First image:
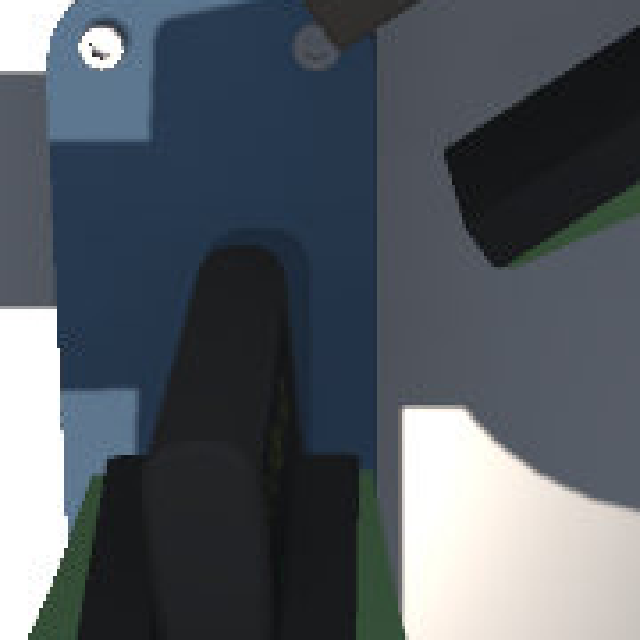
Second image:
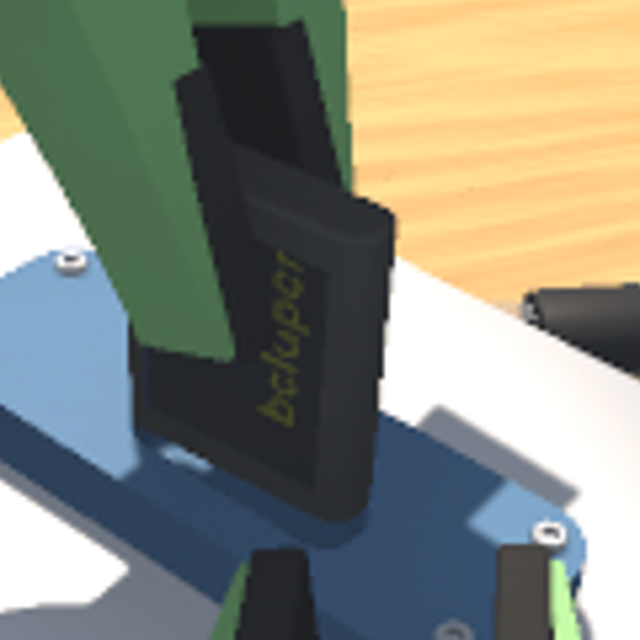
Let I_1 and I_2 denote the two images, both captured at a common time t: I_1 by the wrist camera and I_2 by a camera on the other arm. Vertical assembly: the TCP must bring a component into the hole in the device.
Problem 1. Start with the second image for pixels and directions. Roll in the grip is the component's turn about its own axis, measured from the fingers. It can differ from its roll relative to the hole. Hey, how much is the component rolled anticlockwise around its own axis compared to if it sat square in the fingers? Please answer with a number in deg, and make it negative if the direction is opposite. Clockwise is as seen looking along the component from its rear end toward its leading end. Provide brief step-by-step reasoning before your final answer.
Across its leading end, its midline runs from (145, 404) to (357, 511)
Square in the fingers, that would run from (152, 399) to (351, 517)
So it's rolled about 4° anticlockwise
Final answer: 4

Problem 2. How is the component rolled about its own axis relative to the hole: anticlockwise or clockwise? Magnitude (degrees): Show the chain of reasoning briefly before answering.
Across its leading end, its midline runs from (145, 404) to (357, 511)
Matched to the hole, that would run from (153, 399) to (350, 518)
So it's rolled about 5° anticlockwise
Final answer: 5 degrees anticlockwise

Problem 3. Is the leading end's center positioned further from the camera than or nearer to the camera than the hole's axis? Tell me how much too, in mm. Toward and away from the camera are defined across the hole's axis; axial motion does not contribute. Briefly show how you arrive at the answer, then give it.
The second image: leading end at (248, 456), hole at (247, 467)
The first image: leading end at (255, 404), hole at (259, 396)
Let g be the gap along the axis, d the offset away from the second image's camera, and s the offset to the right in the second image
s ≈ 0.1 mm
In the second image it looks 1.4 mm out along the axis: 0.72 g + 0.69 d = 1.4
In the first image it looks -0.2 mm across the axis (right is positive): -0.64 d - 0.77 s = -0.2
Solving: g = 1.8 mm, d = 0.2 mm
Final answer: 0.2 mm further

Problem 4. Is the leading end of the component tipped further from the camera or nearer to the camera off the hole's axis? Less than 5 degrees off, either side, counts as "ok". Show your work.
If it were straight, the component would be seen about 47° from end-on
It's seen about 46° from end-on
Its rear end leans 47 - 46 = 1° nearer to the camera, so its leading end points further from the camera
Final answer: ok
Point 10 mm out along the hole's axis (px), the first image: (251, 443)
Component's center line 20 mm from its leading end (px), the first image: (239, 506)
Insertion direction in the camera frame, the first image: [-0.02, -0.23, 0.97]
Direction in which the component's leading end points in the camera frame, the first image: [-0.02, -0.23, 0.97]
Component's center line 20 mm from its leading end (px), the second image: (253, 330)
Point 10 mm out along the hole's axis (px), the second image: (249, 407)
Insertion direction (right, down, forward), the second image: [-0.14, 0.84, 0.53]
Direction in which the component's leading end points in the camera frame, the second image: [-0.14, 0.84, 0.53]
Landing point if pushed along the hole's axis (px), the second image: (248, 466)
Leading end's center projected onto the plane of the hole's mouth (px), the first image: (256, 397)
